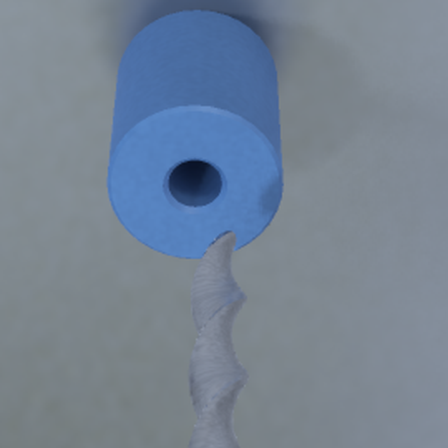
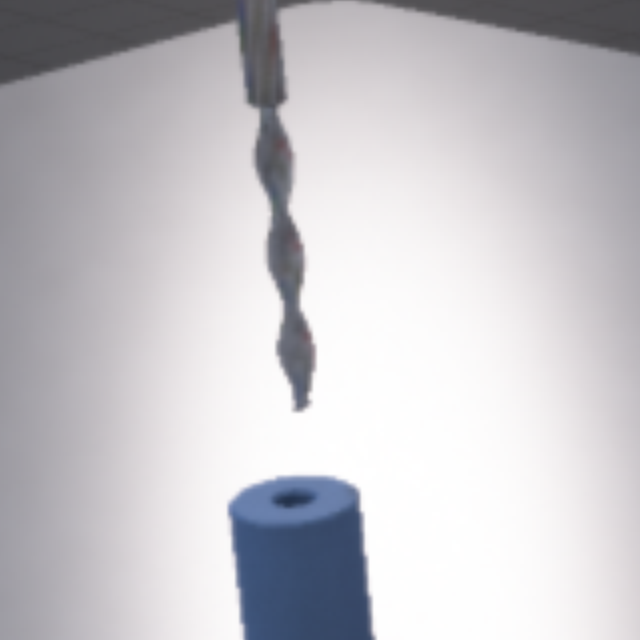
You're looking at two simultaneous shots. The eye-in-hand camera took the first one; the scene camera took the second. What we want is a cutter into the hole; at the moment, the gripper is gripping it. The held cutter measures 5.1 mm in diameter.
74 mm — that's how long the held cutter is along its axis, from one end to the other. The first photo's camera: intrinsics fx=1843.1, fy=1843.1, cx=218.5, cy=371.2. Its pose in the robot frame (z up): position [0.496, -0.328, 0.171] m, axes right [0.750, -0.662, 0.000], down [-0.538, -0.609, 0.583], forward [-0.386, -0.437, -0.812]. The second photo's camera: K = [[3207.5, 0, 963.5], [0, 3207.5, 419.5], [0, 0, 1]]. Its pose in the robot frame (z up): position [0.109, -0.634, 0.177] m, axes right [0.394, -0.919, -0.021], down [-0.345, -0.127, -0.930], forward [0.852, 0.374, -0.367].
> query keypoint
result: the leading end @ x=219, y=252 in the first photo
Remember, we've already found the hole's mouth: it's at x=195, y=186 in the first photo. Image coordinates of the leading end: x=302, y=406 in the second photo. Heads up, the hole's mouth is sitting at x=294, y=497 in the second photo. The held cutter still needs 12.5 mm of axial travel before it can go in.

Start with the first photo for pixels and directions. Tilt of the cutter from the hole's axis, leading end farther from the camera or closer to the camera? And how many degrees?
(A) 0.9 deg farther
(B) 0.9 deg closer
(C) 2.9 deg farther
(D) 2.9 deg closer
C

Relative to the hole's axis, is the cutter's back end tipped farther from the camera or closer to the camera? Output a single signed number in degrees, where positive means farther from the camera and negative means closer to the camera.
-2.9

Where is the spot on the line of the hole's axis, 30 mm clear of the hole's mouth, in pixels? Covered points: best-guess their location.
x=191, y=362

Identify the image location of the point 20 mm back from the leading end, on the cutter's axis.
x=219, y=368

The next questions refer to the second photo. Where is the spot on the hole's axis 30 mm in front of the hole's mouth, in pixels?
x=271, y=284

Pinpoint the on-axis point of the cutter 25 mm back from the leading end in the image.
x=281, y=223

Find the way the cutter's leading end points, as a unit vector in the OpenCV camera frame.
[0.04, 0.94, 0.32]

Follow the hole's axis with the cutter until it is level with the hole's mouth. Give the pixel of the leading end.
x=311, y=494

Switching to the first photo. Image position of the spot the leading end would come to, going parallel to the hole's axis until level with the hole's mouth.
x=219, y=184

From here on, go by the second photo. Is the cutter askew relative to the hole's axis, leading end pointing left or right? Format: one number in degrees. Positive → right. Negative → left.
+0.6
